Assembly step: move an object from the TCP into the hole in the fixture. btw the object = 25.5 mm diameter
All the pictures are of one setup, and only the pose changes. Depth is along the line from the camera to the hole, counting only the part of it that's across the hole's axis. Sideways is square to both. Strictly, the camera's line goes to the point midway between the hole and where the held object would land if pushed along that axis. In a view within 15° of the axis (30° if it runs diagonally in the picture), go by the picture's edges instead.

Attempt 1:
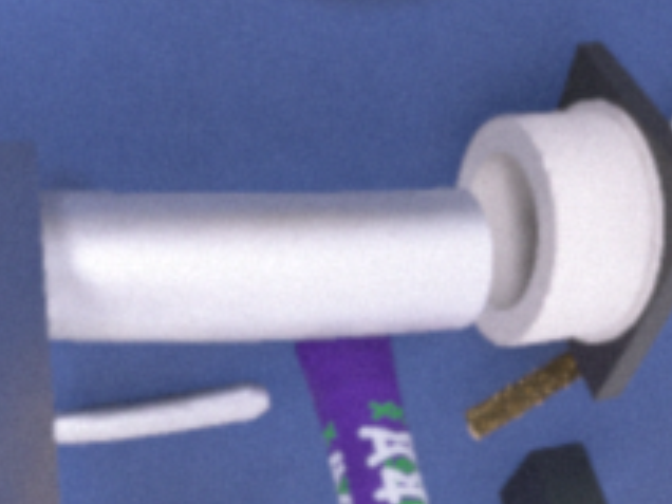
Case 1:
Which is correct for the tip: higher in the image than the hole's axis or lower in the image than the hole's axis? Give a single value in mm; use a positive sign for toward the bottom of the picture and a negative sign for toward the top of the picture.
4.2
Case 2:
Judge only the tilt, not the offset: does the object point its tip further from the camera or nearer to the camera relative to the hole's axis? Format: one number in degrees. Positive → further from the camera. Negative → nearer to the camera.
1
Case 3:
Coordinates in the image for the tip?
(459, 257)

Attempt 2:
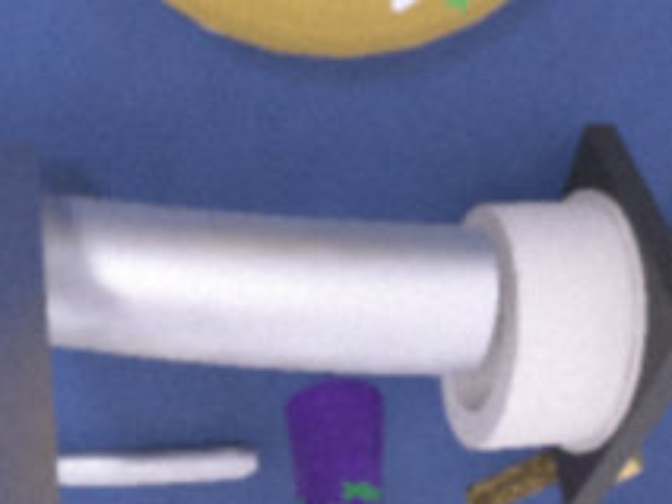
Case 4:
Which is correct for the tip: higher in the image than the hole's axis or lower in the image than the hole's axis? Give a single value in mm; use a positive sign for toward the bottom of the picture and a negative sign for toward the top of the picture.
-4.7
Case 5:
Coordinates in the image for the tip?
(471, 300)

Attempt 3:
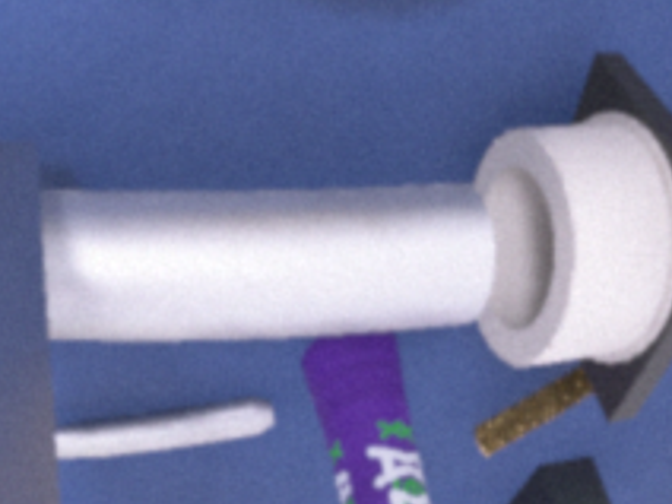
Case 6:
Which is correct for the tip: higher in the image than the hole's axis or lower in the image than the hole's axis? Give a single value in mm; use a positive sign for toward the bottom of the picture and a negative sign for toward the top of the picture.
0.0
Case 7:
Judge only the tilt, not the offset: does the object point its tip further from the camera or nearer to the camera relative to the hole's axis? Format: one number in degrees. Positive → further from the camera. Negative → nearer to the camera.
0
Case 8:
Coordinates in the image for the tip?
(463, 253)

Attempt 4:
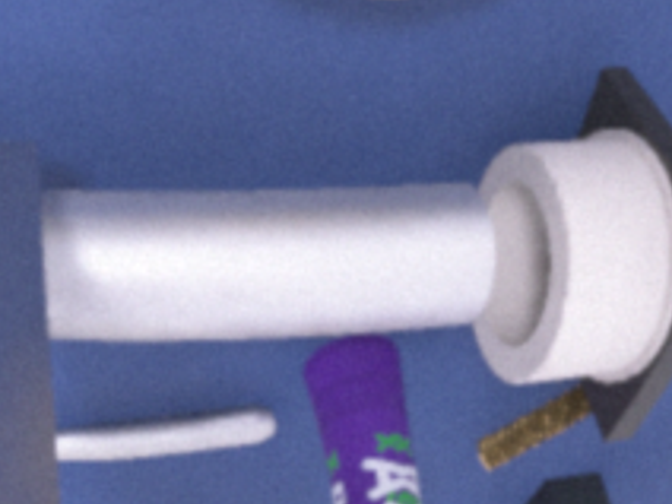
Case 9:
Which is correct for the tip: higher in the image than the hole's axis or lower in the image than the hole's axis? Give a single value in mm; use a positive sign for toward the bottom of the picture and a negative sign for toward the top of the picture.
-2.7
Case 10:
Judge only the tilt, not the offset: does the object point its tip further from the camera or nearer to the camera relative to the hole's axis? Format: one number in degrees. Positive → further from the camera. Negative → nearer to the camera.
2
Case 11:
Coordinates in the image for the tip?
(463, 253)

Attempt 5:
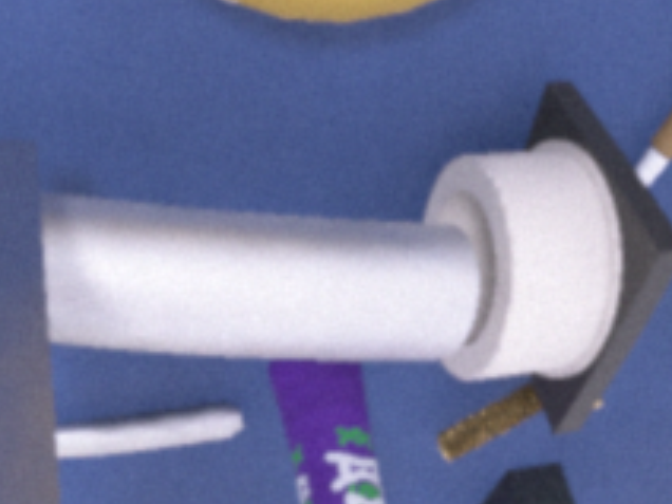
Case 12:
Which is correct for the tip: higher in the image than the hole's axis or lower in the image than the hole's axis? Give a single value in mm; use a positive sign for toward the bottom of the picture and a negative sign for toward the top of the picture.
4.1
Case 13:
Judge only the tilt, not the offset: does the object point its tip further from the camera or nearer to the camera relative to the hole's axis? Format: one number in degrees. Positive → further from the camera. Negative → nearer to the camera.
6
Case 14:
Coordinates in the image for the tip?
(443, 291)

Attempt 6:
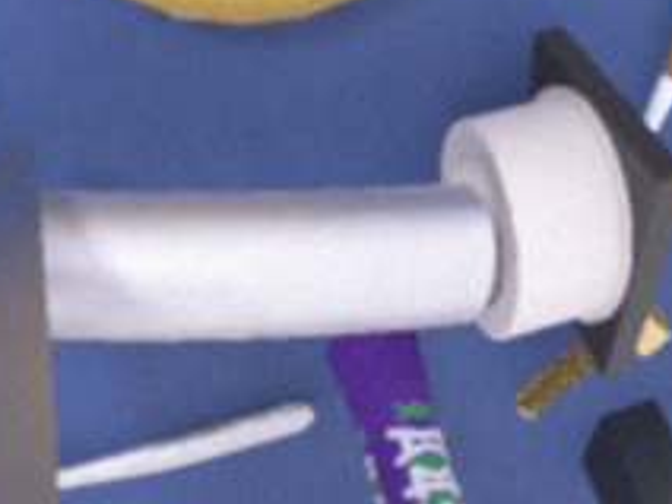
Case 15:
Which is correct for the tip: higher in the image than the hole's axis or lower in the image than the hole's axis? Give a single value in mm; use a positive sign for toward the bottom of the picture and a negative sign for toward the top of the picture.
3.5
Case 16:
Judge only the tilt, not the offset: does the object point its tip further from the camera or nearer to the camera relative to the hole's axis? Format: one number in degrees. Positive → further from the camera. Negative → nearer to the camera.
8
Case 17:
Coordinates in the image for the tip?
(463, 253)

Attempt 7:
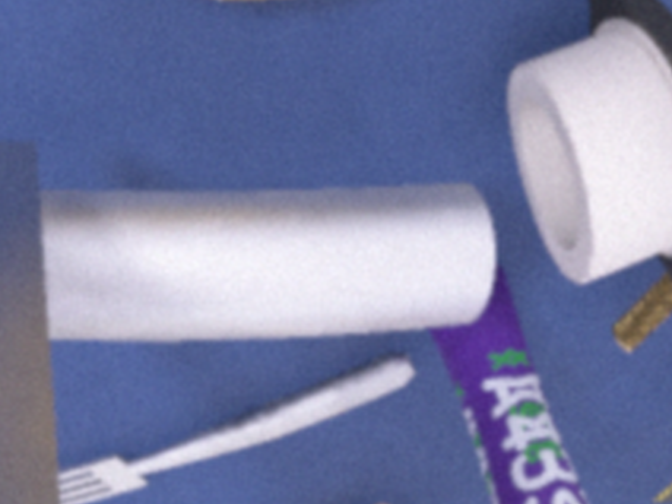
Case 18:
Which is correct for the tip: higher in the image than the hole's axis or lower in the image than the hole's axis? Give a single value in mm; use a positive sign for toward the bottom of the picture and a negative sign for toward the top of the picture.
8.5
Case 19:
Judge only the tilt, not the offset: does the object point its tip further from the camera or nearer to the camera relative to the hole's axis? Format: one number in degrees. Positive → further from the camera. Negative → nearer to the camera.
16
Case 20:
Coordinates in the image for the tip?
(463, 253)

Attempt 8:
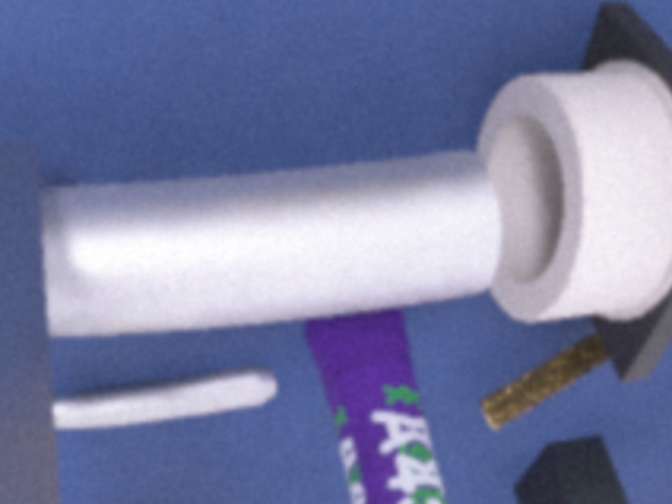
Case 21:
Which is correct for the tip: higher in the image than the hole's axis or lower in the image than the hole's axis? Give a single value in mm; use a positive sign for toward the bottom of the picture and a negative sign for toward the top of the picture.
3.4
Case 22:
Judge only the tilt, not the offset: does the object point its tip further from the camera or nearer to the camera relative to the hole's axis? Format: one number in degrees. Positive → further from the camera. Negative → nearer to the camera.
-2
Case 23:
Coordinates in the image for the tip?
(470, 221)
